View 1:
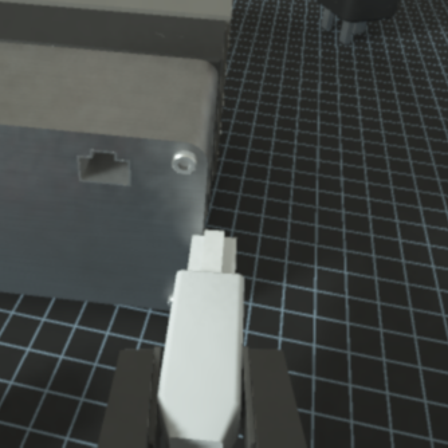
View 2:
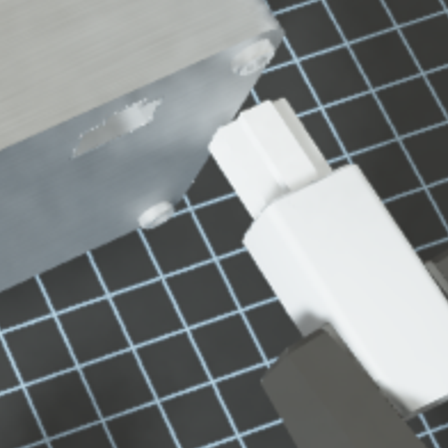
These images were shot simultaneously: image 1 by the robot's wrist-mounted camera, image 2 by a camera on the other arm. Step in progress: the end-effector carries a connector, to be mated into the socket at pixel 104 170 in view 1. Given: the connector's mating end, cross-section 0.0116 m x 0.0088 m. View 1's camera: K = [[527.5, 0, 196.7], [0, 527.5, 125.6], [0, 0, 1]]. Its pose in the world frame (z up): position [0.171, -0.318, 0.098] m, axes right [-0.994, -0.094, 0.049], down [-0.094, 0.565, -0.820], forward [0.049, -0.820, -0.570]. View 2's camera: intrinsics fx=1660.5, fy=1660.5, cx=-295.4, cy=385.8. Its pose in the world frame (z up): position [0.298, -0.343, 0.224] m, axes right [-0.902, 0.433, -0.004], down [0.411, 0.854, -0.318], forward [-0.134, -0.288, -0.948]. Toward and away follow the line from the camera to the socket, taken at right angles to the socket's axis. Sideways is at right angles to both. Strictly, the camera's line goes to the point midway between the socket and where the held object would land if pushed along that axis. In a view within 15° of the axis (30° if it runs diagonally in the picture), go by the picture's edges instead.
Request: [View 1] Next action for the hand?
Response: Twist the connector 3° clockwise, as seen from its tail end. Move the connector 32 mm left and 17 mm to the near side. Then slide it straight in.
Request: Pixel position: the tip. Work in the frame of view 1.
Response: (214, 244)
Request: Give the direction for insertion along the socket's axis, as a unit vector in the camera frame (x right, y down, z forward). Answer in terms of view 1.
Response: [0.09, -0.56, 0.82]
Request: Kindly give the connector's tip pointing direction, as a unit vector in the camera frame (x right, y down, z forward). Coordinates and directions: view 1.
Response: [0.09, -0.56, 0.82]
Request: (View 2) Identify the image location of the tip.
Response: (245, 121)
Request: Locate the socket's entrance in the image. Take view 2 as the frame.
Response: (116, 128)
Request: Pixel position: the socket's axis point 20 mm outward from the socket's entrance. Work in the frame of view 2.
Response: (189, 245)
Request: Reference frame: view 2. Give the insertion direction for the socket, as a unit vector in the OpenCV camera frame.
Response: [-0.43, -0.85, 0.29]
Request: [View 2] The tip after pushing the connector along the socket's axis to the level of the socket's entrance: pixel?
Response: (244, 121)
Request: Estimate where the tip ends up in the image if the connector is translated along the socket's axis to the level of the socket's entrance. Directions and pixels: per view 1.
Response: (214, 244)
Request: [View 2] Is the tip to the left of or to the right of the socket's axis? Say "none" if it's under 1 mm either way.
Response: right
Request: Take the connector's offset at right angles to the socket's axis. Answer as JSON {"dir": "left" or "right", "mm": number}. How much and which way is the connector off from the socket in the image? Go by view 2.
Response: {"dir": "right", "mm": 16}
